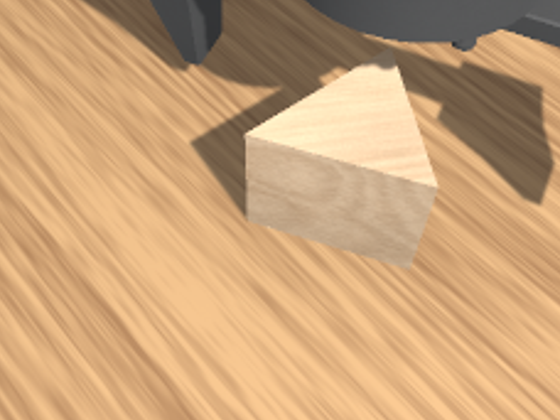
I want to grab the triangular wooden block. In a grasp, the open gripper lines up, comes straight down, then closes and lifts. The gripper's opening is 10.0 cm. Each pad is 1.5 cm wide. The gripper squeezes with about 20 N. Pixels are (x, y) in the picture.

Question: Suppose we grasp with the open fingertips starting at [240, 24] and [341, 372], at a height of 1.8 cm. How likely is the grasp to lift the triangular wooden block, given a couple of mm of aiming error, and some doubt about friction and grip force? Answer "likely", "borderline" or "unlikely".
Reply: borderline
